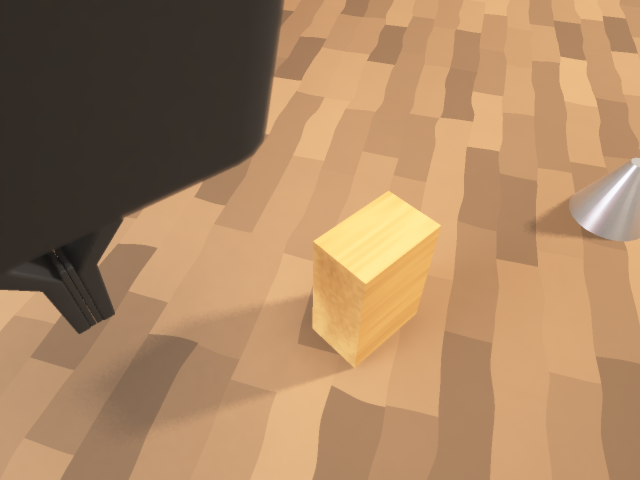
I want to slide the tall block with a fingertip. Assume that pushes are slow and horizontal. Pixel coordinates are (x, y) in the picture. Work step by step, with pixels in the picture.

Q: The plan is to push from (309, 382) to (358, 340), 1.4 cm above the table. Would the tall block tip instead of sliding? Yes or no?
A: Center of mass: (371, 281)
The push is 1.4 cm up, and the edge of the base is 2.5 cm past the center of mass.
Tipping takes table friction over about 1.8, and most tables have less.
Answer: No
